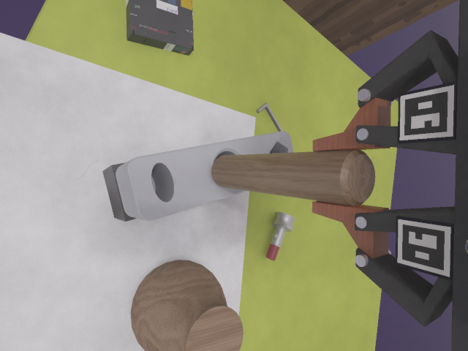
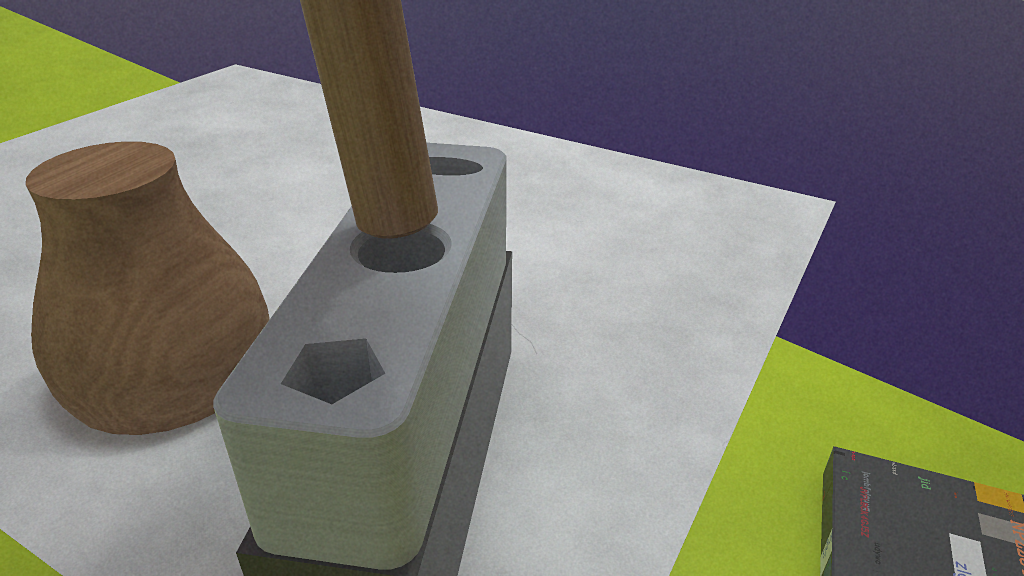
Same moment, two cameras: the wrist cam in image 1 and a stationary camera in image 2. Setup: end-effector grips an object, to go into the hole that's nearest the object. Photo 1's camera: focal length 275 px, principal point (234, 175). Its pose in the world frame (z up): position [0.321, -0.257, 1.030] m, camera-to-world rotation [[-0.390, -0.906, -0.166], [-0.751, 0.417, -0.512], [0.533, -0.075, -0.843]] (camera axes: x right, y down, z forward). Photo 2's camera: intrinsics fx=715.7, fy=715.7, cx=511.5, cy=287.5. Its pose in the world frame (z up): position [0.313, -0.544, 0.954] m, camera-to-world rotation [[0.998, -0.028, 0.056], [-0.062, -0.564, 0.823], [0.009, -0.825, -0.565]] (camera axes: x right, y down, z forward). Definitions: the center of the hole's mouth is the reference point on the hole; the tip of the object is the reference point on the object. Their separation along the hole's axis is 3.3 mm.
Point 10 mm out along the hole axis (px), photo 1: (236, 165)
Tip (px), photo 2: (398, 221)
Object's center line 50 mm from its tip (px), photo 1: (267, 173)
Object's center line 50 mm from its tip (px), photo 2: (361, 47)
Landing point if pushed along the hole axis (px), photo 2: (399, 231)
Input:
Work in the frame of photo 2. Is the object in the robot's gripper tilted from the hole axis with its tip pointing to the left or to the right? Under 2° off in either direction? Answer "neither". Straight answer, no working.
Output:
Right
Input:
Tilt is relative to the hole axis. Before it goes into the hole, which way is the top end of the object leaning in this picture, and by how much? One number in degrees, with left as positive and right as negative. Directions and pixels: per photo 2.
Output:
6°
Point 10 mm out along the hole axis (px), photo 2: (398, 214)
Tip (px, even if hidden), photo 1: (224, 171)
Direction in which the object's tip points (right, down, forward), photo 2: [0.10, 0.83, 0.54]
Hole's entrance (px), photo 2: (401, 245)
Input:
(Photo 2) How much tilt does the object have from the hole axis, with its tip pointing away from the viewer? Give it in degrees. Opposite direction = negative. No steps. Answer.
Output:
-2
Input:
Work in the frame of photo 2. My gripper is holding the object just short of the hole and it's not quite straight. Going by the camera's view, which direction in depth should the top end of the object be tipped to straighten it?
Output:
Toward the camera
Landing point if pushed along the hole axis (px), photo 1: (222, 171)
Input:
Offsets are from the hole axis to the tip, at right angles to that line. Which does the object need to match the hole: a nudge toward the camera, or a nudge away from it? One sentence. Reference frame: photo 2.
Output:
It needs a nudge toward the camera.
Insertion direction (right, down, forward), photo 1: [-0.53, 0.08, 0.84]
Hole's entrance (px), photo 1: (229, 166)
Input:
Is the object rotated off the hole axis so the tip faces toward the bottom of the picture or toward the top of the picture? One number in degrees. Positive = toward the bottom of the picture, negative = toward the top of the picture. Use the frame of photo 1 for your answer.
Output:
-7
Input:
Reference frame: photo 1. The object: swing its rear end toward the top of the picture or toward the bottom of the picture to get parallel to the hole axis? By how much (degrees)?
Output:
Up, 7°
